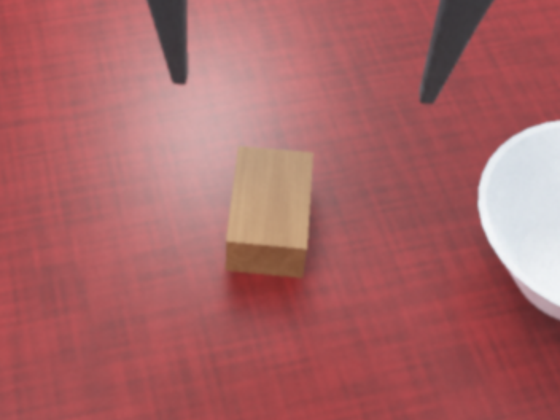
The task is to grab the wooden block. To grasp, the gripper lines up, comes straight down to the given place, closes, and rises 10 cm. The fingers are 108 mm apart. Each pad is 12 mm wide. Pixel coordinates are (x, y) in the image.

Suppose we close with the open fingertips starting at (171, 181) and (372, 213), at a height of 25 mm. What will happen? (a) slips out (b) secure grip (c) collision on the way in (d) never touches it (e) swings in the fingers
b
